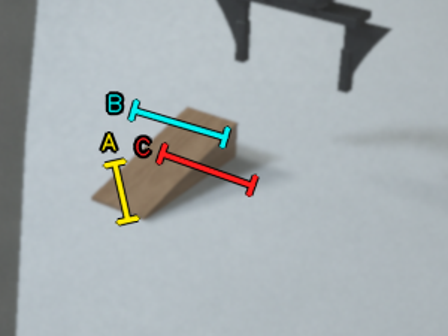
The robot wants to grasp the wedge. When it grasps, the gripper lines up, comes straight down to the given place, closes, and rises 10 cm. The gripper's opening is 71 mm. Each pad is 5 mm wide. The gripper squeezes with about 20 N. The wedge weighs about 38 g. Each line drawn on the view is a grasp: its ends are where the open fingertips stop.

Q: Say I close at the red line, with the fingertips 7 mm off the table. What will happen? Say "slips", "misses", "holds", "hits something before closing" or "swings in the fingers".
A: hits something before closing
